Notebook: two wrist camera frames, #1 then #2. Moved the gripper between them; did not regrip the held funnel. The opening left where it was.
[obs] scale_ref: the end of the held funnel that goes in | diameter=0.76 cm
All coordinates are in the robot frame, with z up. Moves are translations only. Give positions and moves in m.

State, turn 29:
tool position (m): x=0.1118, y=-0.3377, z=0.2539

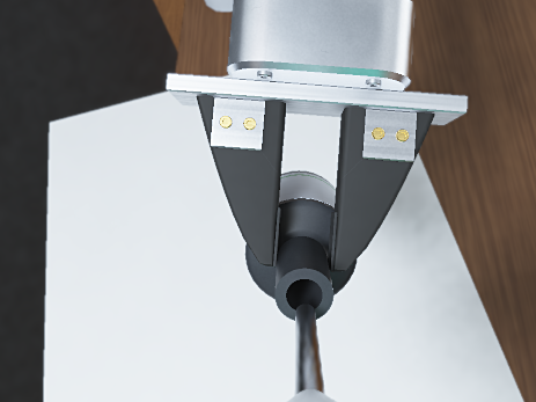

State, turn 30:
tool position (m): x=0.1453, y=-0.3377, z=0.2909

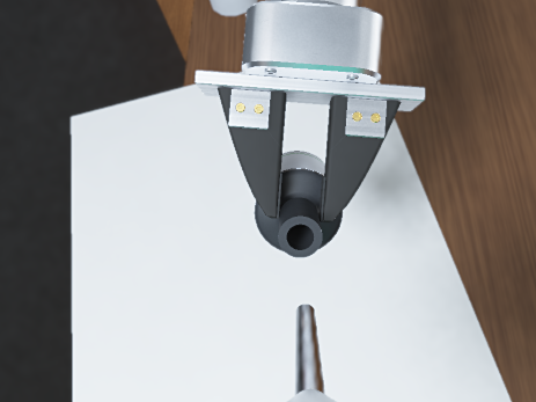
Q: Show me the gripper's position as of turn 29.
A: x=0.1118, y=-0.3377, z=0.2539

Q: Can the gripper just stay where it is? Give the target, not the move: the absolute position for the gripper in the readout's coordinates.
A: x=0.1453, y=-0.3377, z=0.2909
